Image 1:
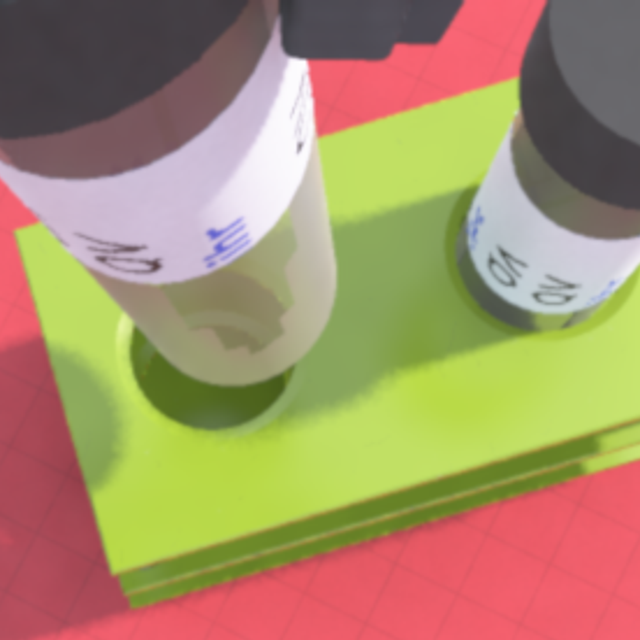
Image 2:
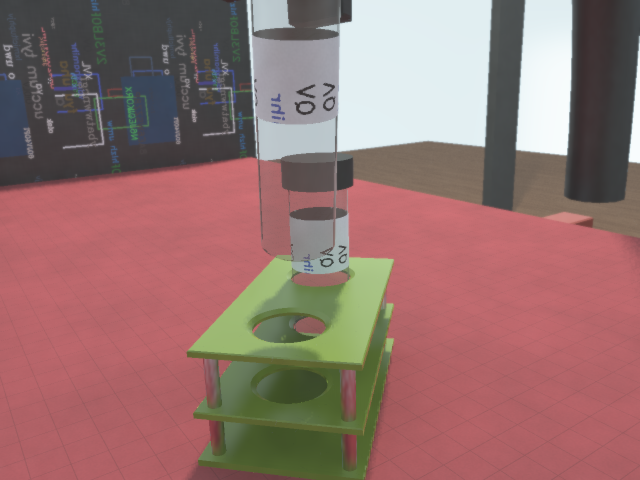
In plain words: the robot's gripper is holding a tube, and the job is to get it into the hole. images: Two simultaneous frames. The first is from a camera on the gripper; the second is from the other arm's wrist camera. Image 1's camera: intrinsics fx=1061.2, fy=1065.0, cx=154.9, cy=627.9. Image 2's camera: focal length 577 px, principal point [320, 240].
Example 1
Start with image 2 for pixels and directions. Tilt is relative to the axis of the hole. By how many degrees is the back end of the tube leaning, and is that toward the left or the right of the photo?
1.5°, toward the right.
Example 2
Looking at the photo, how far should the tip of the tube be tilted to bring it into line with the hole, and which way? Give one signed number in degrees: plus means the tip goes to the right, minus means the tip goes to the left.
1.5°
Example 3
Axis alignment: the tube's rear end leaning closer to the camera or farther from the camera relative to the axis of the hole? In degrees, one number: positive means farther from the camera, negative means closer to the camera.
-11.9
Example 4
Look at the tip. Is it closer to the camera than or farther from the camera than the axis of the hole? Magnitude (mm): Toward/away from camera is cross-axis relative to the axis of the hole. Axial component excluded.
Farther, 1 mm
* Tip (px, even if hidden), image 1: [237, 287]
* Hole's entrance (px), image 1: [212, 345]
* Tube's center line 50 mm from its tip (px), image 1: [152, 110]
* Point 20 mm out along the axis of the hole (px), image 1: [213, 290]
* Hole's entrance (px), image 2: [289, 324]
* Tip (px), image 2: [298, 245]
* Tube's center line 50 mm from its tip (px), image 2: [296, 98]
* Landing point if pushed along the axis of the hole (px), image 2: [301, 322]
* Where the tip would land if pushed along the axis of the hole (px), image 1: [232, 366]
